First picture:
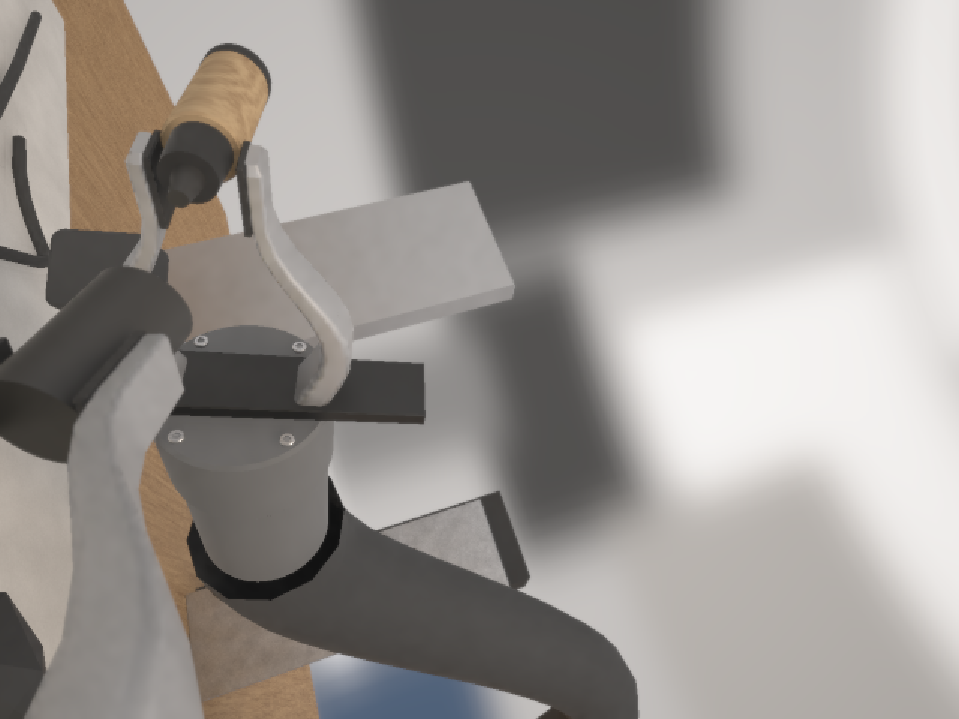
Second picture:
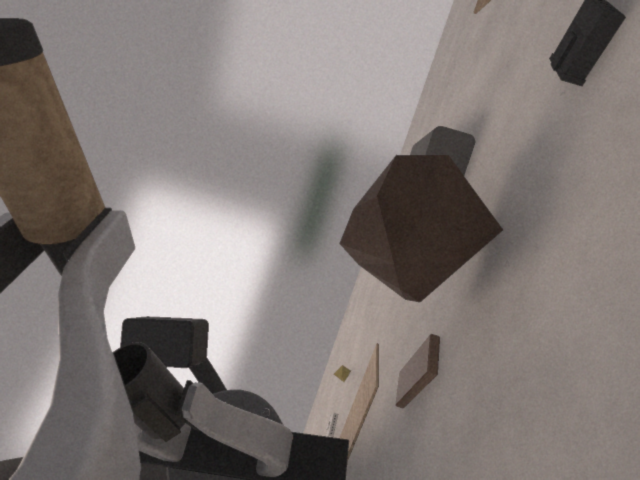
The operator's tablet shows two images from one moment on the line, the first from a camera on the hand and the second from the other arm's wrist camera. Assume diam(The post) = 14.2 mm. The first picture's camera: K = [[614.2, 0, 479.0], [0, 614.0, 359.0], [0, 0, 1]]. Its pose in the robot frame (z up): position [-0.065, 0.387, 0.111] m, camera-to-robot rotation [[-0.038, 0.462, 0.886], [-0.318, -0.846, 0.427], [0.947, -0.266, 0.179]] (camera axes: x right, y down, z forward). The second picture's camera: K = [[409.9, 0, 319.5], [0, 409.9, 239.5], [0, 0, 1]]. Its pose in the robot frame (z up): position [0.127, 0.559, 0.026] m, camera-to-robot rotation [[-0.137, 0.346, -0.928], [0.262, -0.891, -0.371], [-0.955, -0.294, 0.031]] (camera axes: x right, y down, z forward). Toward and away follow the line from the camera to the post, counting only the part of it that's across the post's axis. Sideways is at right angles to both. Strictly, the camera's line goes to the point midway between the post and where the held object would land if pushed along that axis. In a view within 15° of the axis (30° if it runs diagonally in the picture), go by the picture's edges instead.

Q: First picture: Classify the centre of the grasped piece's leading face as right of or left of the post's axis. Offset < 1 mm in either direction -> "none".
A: Right

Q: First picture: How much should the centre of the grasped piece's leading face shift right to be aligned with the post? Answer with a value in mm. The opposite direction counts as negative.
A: -3

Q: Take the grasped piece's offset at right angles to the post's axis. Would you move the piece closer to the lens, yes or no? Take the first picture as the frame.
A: Yes

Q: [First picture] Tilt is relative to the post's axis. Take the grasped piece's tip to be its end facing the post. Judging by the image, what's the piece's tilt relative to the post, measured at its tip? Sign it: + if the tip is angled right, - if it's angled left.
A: 13°

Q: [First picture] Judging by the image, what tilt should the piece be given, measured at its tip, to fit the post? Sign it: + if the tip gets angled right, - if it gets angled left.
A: -13°
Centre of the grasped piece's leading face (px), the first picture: (145, 306)
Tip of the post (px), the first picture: (178, 199)
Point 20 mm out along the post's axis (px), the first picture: (150, 256)
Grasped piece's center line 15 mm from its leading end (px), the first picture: (96, 360)
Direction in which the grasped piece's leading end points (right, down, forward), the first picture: [0.13, -0.65, 0.74]
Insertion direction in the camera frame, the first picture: [-0.08, -0.72, 0.69]
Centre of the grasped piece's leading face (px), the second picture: (122, 366)
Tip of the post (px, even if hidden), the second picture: (97, 286)
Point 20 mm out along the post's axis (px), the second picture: (121, 335)
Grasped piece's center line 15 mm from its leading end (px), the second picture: (147, 391)
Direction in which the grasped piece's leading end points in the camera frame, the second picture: [-0.24, -0.74, -0.62]
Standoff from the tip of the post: 29 mm
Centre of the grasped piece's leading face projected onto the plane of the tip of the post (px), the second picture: (87, 299)
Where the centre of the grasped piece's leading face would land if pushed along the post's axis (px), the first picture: (185, 218)
